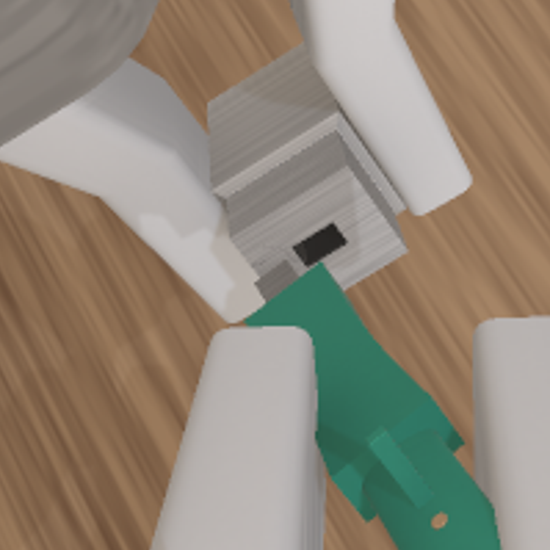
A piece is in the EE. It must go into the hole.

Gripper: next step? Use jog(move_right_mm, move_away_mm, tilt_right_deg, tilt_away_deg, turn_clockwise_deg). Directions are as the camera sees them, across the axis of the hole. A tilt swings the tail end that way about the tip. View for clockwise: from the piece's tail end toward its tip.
jog(6.3, -3.0, -12, 7, -1)

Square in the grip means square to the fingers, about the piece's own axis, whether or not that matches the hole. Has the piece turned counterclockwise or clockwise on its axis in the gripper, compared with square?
Counterclockwise

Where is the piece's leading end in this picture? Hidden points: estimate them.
[275, 277]

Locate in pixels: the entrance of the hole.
[320, 245]

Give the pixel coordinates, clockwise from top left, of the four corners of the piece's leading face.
[253, 282], [285, 258], [296, 272], [264, 297]

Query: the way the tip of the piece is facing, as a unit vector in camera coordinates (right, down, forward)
[-0.31, -0.22, 0.92]

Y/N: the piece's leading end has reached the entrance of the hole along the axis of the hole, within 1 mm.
Yes

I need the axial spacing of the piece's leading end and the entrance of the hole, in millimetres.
1 mm

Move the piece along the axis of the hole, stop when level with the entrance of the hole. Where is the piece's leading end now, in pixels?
[274, 274]

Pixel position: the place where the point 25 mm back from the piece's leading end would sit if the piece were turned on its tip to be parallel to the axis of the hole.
[292, 404]
